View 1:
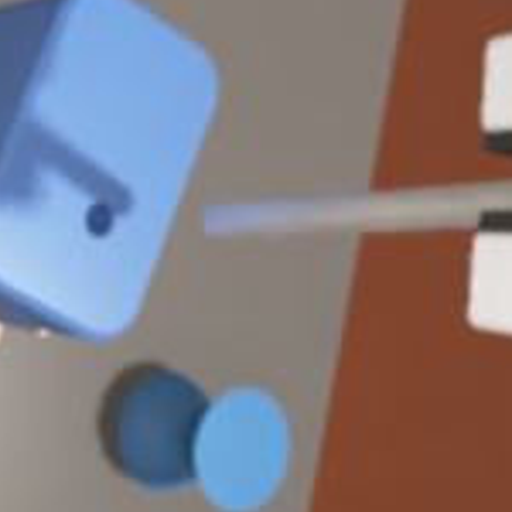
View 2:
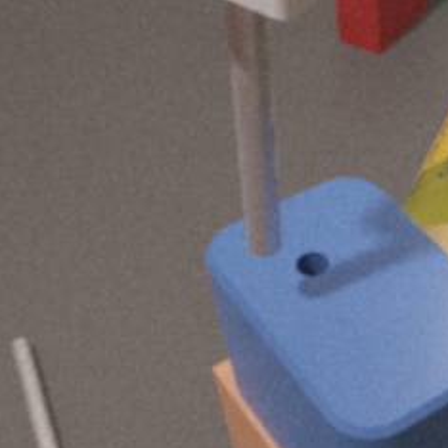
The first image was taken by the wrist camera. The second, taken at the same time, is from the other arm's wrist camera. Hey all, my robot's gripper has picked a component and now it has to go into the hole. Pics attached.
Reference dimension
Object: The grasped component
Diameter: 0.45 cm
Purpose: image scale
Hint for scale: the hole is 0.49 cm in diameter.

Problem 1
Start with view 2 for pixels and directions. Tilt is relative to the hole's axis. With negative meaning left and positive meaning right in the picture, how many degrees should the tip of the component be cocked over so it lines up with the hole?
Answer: 4°

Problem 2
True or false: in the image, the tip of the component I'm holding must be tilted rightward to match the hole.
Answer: True

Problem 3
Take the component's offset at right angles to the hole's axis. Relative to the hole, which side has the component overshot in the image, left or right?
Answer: Left

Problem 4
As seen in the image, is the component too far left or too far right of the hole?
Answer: Too far left

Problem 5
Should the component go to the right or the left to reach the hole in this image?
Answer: The right

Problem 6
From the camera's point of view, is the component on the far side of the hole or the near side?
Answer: The near side

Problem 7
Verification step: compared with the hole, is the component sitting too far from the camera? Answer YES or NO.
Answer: NO
